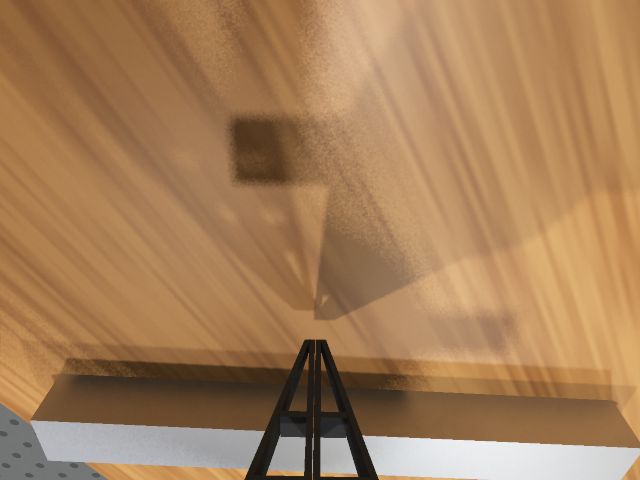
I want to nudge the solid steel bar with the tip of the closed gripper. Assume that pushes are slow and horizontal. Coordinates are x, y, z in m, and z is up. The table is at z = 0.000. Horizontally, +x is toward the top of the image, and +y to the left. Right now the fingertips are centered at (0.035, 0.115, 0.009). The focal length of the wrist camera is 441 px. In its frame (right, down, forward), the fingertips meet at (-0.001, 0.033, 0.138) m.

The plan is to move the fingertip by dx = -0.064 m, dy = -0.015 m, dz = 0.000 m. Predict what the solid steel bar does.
It slides along with almost no turn.

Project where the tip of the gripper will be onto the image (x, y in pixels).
(354, 463)

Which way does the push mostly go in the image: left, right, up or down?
down

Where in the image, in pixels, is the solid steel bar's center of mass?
(339, 429)

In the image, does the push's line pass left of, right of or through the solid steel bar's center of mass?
Through it
